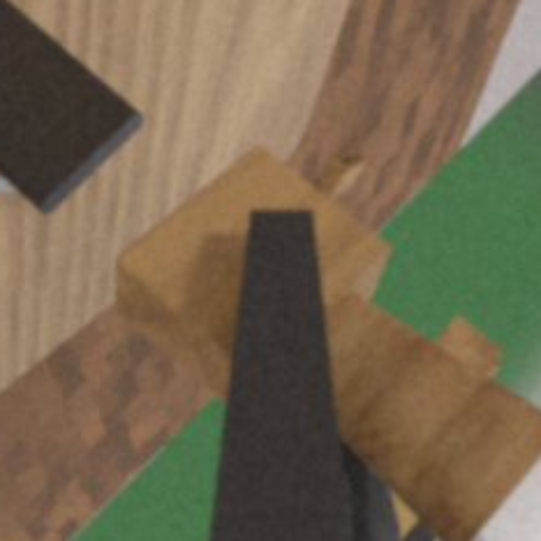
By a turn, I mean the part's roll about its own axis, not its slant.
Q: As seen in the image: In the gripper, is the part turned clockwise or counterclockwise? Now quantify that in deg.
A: 16 deg clockwise
